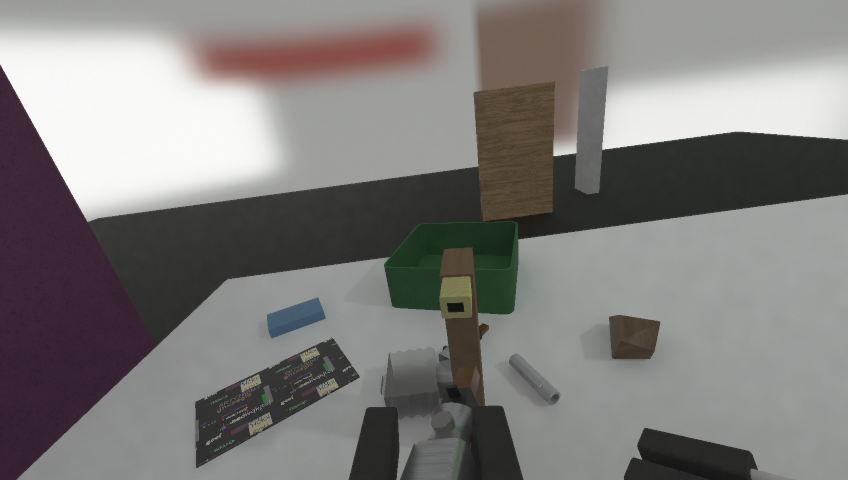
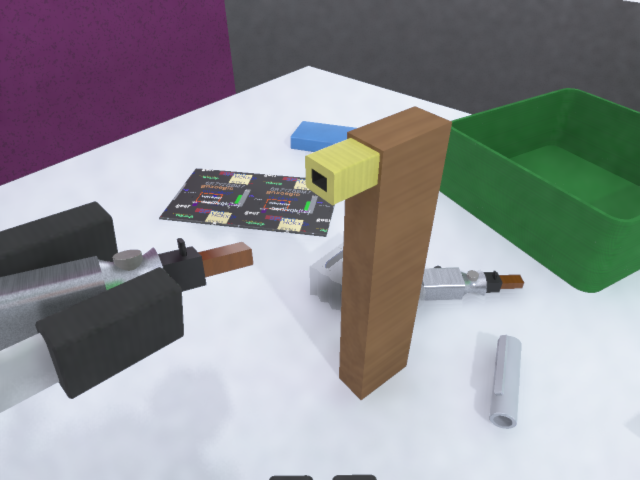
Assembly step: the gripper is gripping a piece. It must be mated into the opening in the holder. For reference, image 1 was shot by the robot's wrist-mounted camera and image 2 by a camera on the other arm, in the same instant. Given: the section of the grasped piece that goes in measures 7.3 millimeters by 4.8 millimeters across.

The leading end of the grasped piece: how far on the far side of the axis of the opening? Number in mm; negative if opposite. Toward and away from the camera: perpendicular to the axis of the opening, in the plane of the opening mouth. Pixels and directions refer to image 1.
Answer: 8
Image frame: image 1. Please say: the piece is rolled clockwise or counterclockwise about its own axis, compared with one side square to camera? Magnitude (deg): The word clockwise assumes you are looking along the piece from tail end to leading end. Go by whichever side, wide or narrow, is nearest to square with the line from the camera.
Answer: Counterclockwise, 34 degrees
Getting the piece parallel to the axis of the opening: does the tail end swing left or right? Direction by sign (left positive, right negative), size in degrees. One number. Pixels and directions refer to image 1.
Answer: -10
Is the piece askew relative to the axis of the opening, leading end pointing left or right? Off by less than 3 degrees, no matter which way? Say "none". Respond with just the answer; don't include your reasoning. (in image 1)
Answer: Right
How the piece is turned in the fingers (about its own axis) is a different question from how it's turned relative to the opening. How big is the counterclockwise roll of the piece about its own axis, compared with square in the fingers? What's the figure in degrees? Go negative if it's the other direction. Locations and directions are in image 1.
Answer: 23
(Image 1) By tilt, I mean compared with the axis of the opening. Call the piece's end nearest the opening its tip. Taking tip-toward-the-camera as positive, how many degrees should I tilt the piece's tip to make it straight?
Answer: 5 degrees
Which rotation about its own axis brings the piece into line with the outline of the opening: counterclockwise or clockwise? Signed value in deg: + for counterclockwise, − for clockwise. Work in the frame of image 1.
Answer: -18
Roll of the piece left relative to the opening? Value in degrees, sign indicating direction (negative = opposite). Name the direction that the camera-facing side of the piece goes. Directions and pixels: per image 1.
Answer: 18
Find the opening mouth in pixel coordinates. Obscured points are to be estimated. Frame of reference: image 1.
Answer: (455, 307)
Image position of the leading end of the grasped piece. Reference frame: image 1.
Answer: (469, 371)
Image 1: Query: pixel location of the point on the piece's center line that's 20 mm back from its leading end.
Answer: (458, 411)
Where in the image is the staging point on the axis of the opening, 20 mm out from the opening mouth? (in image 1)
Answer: (453, 335)
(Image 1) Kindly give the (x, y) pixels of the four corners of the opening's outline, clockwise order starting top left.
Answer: (446, 303), (463, 302), (464, 311), (448, 312)
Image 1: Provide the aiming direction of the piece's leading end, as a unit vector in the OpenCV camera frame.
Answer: [0.29, -0.30, 0.91]
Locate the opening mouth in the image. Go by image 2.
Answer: (319, 180)
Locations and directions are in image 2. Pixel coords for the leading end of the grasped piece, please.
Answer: (248, 252)
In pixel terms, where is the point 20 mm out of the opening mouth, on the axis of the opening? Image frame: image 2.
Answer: (264, 203)
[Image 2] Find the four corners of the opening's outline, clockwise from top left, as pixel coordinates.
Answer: (311, 168), (327, 178), (327, 192), (311, 182)
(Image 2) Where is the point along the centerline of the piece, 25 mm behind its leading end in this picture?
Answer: (157, 275)
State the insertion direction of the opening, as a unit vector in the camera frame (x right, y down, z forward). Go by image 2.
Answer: [0.79, -0.40, 0.47]
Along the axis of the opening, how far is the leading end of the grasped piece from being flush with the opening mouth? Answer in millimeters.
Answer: 30 mm
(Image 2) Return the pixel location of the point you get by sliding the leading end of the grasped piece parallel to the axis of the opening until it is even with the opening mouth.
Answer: (330, 213)
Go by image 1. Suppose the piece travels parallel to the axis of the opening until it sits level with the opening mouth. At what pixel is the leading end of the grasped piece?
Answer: (469, 323)
